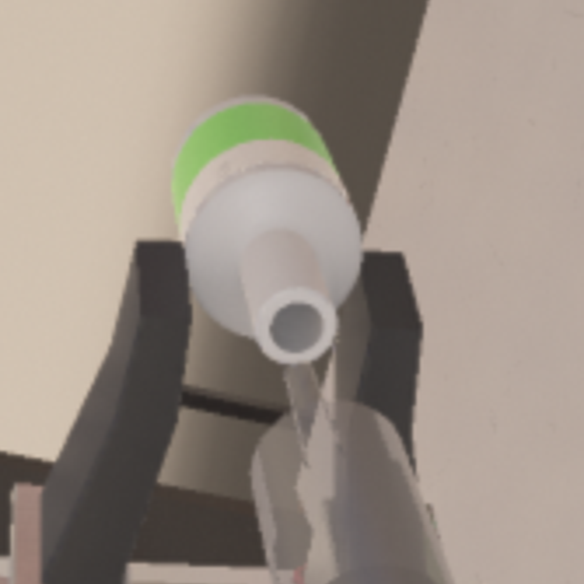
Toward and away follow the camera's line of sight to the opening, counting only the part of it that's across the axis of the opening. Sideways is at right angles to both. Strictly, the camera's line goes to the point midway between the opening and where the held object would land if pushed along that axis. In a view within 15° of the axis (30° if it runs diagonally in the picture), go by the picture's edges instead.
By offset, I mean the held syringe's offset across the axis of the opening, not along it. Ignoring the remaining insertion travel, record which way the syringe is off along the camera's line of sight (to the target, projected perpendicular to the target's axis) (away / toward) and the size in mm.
Toward, 3 mm
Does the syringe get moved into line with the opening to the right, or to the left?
right
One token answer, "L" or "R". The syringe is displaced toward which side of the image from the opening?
L
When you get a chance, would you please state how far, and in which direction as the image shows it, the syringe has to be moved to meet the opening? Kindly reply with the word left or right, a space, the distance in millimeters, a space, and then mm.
right 1 mm
